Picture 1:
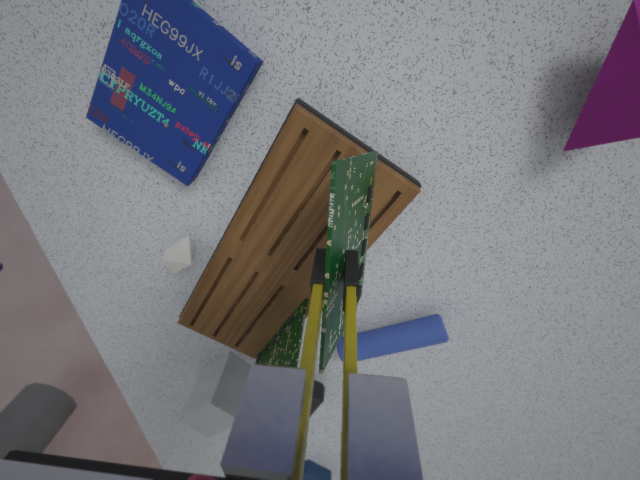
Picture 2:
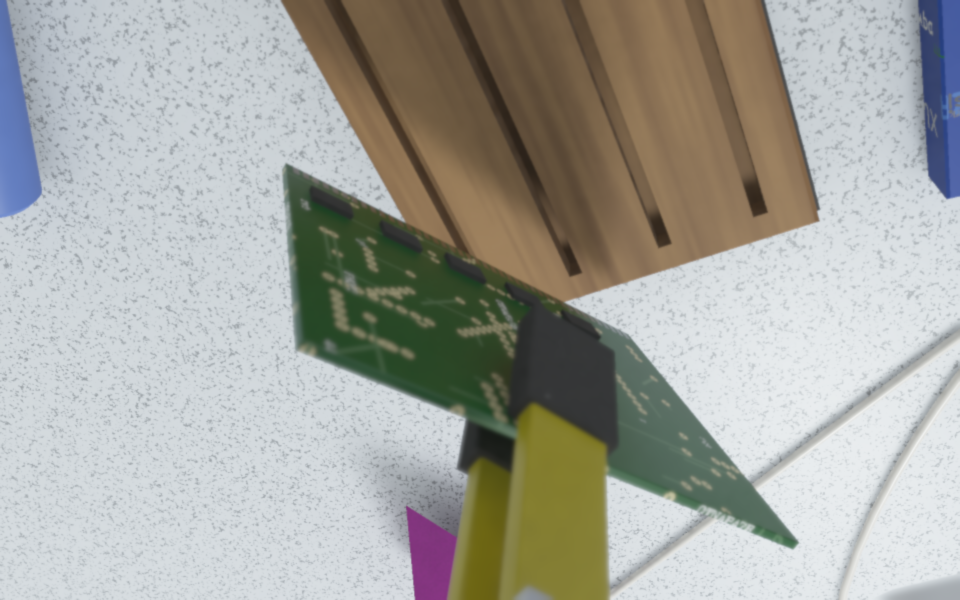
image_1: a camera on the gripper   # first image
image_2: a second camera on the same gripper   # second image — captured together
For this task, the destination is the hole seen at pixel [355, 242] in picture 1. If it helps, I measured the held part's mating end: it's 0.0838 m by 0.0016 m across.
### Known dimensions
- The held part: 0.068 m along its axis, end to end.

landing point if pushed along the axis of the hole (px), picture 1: x=366, y=213
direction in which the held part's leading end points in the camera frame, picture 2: [-0.23, -0.43, 0.87]
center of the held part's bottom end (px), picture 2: x=472, y=259
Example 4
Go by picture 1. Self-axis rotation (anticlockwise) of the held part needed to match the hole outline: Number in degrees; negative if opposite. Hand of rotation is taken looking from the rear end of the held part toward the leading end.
-32.3
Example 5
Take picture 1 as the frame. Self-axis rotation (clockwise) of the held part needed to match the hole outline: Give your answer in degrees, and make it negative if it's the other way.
32.3
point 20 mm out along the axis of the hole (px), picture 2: x=394, y=191
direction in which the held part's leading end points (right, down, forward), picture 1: [0.38, -0.31, 0.87]
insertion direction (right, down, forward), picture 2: [0.10, -0.56, 0.82]
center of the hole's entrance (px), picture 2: x=411, y=148
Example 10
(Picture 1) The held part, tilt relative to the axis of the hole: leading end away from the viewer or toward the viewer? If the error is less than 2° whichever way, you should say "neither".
away
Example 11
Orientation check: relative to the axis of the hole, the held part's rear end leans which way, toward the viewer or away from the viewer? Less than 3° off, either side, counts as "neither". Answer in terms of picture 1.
toward
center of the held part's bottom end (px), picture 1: x=367, y=229
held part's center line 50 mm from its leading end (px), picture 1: x=341, y=263
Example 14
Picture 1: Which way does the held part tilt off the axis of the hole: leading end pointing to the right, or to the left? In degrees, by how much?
right, 14.9°
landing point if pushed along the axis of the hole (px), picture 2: x=481, y=215
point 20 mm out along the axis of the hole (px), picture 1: x=356, y=260
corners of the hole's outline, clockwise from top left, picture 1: x=397, y=190, x=401, y=193, x=322, y=284, x=318, y=282
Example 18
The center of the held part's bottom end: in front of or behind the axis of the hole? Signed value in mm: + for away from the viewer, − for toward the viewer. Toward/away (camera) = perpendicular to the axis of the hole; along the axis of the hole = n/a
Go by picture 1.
-20.1
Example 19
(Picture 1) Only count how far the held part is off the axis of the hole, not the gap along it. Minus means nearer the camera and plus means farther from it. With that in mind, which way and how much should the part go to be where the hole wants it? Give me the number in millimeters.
+20.1 mm
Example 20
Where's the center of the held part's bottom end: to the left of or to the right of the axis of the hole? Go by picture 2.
right
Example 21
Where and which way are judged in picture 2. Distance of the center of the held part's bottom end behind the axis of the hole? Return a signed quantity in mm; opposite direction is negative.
10.8
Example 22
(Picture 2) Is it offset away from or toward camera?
Away
